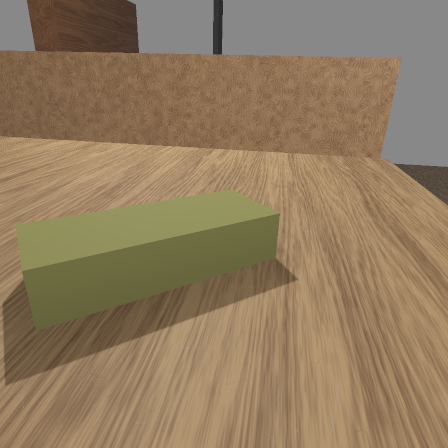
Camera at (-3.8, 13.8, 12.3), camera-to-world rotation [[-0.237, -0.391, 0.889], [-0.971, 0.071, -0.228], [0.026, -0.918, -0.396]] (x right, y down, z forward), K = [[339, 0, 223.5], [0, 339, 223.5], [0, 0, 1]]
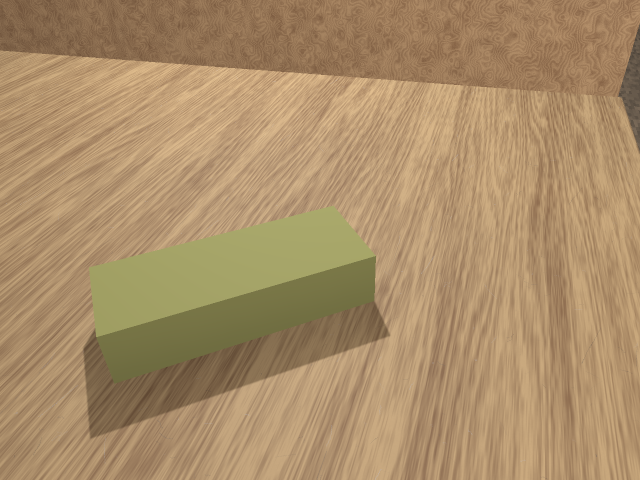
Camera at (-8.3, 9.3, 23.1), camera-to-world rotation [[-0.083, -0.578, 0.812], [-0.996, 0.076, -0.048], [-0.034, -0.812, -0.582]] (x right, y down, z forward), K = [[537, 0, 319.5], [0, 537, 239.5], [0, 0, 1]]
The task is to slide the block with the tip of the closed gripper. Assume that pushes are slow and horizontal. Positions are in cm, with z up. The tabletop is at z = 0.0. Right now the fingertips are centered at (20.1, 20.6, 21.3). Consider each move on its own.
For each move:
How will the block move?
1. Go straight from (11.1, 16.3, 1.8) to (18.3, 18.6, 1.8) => It slides, and turns clockwise by about 35° (seen from above).
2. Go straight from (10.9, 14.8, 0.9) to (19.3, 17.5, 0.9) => It slides, and turns clockwise by about 40° (seen from above).
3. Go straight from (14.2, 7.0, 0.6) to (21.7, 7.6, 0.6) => It slides, and turns counterclockwise by about 35° (seen from above).
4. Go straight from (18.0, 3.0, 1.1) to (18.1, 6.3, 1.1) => It slides along with almost no turn.
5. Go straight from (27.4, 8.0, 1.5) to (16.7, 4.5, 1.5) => It slides, and turns clockwise by about 30° (seen from above).
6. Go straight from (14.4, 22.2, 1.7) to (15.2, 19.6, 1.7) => It slides along with almost no turn.
